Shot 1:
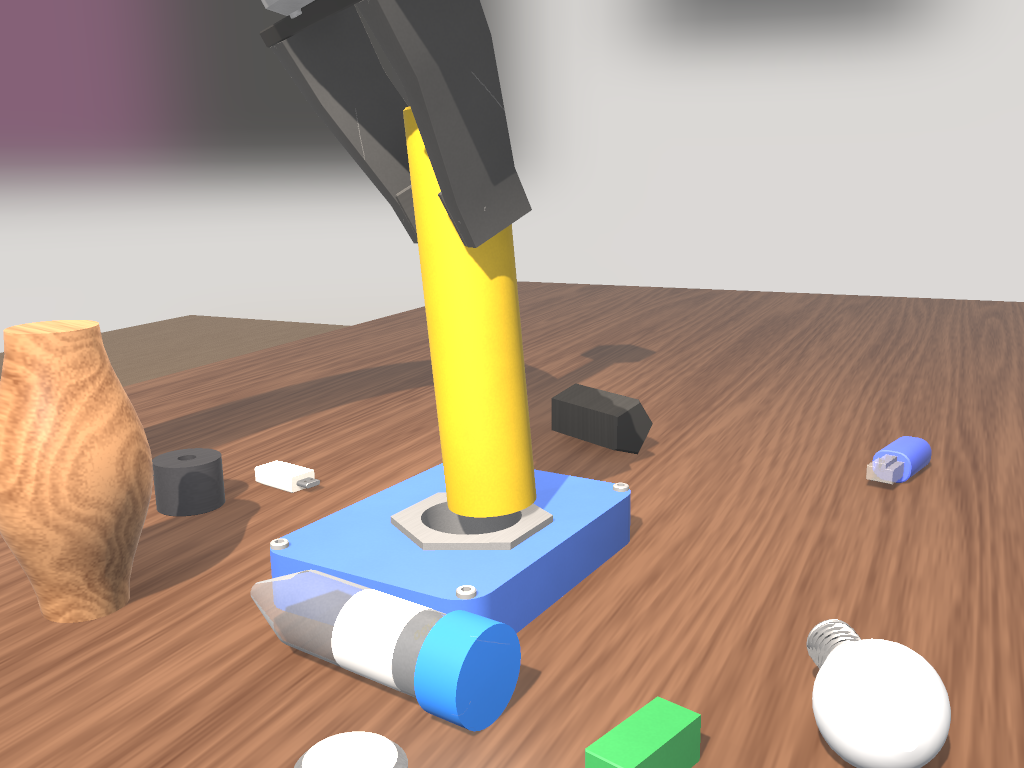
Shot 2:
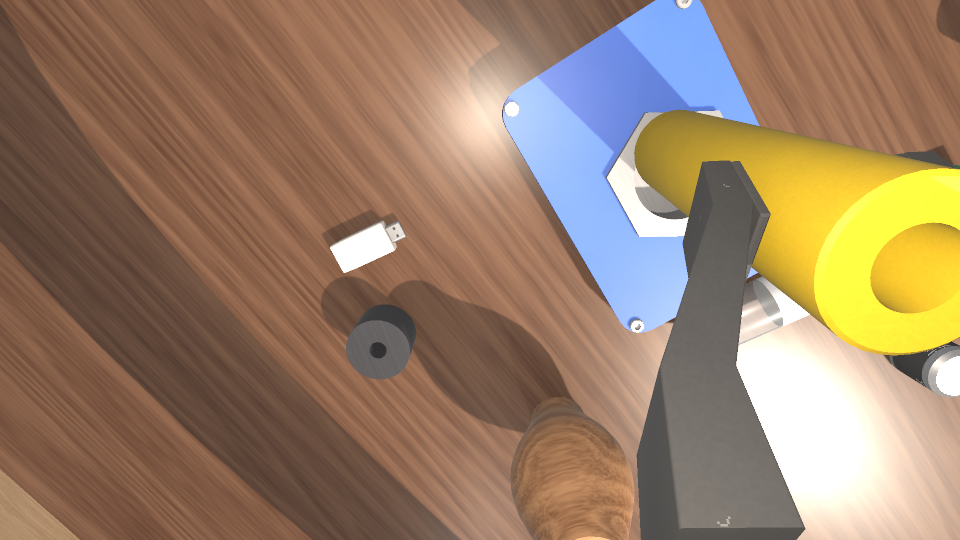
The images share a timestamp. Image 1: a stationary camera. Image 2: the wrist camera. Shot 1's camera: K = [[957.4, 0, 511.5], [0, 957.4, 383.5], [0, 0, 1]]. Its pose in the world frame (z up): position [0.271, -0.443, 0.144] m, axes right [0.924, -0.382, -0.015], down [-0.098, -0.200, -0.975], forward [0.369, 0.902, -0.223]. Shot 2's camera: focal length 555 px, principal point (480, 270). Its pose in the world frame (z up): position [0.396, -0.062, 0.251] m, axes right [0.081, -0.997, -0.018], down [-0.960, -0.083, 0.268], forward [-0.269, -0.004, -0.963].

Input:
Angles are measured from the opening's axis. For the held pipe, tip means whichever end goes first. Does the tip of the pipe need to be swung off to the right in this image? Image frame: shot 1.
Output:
No.
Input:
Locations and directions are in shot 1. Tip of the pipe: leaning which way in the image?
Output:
Right
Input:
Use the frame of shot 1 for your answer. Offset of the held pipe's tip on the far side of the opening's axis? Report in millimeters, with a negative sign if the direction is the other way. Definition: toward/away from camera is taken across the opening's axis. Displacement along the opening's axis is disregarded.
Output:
+7
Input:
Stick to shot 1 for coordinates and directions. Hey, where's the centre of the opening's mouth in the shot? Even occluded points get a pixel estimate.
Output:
(471, 515)
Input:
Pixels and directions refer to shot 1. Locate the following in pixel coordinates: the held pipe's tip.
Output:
(492, 500)
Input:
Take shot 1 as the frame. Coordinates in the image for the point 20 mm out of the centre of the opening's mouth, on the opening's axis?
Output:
(470, 461)
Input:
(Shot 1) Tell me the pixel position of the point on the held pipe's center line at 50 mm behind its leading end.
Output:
(478, 366)
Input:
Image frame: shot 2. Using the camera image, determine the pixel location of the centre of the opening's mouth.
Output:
(678, 175)
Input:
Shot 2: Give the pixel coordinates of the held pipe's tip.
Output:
(675, 151)
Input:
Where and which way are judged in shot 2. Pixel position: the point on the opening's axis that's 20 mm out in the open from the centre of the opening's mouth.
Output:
(696, 181)
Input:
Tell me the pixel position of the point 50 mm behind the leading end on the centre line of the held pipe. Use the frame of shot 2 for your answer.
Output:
(721, 173)
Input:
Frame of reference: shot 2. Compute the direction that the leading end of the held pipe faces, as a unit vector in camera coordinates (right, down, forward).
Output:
[0.04, -0.34, 0.94]
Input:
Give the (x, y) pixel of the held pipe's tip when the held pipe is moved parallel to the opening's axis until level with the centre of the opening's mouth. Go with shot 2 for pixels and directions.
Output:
(673, 151)
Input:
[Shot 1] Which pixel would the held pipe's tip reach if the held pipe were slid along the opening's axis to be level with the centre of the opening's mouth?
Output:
(492, 508)
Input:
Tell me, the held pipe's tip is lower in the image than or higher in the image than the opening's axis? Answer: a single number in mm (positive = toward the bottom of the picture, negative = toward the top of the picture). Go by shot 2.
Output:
-9
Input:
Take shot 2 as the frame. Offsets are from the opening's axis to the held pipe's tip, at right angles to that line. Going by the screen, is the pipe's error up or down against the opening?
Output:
The error is up on the screen.
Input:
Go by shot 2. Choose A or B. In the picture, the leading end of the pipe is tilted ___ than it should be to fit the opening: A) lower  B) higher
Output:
B
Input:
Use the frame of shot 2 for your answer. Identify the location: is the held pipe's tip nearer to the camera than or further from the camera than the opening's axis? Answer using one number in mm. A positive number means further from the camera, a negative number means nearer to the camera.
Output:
-5
